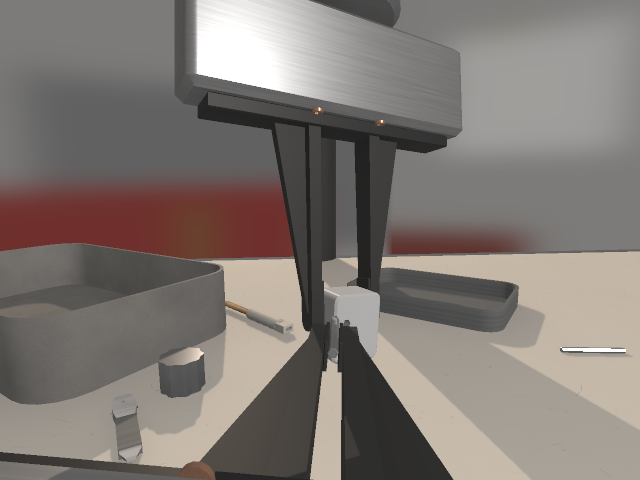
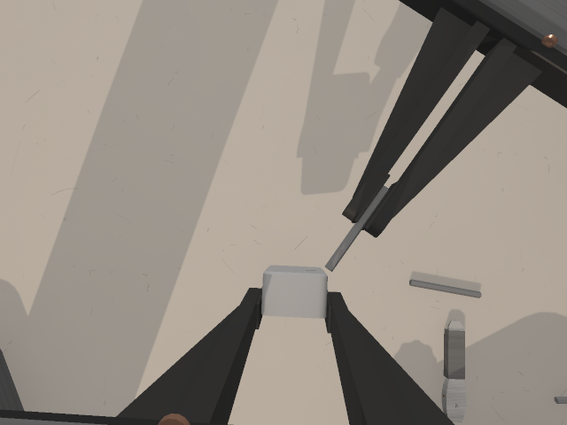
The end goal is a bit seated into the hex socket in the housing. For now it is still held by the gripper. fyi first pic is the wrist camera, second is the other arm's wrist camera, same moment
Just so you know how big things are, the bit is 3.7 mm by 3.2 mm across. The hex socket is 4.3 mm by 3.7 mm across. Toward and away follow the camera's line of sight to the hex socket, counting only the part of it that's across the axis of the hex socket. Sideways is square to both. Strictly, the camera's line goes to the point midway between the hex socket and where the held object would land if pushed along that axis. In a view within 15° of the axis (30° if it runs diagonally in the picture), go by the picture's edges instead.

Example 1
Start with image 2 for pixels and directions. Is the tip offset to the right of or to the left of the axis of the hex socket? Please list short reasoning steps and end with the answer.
Tip at (328, 269), hex socket at (310, 270)
Gap along the axis ≈ 1.0 mm
Pushed straight in, it lands at (328, 271)
Its miss has a component of 17.3 px to the right
Scale that way ≈ 2.53 px/mm
Offset = 17.3 / 2.53 = 6.8 mm
So: Right

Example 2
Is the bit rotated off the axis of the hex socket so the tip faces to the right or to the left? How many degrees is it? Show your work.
Tip at (328, 269)
30 mm back along its center line: (372, 207)
If it were straight, that would be at (331, 193)
The difference has a component of 41.7 px to the right
At about 2.56 px/mm, that's 41.7 / 2.56 = 16.3 mm
Its back end leans asin(16.3 / 30) = 33° that way, so its tip points to the left
So: Left, 33 deg

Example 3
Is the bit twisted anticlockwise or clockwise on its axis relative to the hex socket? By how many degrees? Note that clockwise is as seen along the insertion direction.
Hard to tell from this view: somewhere between 21 deg clockwise and 8 deg anticlockwise. A closer look or another angle would help.

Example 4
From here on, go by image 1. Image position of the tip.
(334, 319)

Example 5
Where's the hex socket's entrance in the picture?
(346, 324)

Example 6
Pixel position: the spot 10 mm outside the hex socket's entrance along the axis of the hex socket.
(359, 330)

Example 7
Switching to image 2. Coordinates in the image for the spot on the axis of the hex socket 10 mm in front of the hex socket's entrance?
(311, 245)

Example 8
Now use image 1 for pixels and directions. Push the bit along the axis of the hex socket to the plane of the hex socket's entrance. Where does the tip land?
(333, 319)

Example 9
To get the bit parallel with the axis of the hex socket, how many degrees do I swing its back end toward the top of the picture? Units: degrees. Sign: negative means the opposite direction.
14

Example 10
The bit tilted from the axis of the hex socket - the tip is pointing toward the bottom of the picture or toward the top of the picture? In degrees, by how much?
Up, 14 deg

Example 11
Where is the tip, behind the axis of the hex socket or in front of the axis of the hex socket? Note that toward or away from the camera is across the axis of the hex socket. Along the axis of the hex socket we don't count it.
In front

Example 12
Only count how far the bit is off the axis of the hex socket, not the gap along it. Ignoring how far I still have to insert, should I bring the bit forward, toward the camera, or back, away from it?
I should bring it back.
